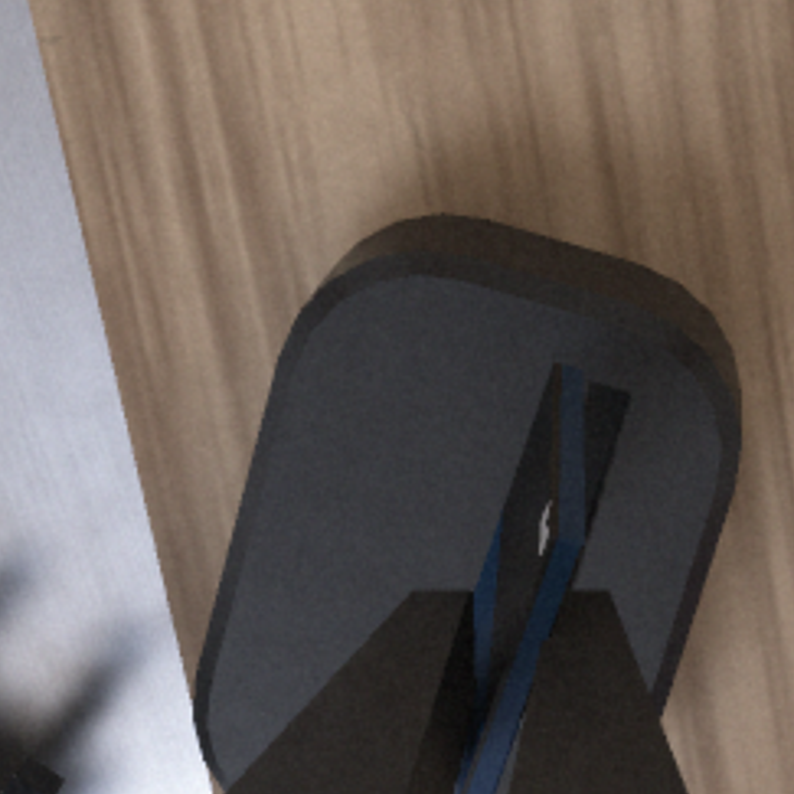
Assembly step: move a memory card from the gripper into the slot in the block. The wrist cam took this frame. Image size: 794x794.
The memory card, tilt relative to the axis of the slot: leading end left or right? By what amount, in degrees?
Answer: Left, 4.2 deg
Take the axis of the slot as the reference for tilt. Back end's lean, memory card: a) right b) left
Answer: a
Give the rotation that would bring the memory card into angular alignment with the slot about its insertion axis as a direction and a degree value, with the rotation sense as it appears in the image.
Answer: anticlockwise 2.7 deg
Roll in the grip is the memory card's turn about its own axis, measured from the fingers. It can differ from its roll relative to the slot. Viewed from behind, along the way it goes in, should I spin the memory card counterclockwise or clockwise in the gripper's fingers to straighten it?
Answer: counterclockwise
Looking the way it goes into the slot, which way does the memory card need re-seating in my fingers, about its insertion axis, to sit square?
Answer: Counterclockwise
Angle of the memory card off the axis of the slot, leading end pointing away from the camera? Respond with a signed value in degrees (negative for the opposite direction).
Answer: -0.1
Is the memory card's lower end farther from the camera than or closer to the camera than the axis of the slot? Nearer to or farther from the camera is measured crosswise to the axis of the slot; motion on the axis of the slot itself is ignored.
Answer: Closer
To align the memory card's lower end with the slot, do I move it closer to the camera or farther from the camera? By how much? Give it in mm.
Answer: Farther, 4.4 mm
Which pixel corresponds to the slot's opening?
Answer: [565, 540]
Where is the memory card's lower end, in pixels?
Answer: [514, 518]
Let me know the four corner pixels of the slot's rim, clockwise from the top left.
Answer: [592, 383], [631, 394], [540, 691], [503, 680]
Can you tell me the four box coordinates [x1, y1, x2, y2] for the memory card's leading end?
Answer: [449, 360, 582, 671]
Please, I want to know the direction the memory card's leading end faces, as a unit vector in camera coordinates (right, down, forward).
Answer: [-0.07, -0.28, 0.96]
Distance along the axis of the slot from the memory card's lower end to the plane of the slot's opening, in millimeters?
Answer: 9.5 mm
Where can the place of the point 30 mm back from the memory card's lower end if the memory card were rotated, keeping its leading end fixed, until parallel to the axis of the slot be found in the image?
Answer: [463, 701]
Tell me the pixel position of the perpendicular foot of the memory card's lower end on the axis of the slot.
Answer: [555, 588]
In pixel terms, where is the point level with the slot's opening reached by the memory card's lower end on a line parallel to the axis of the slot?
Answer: [527, 474]
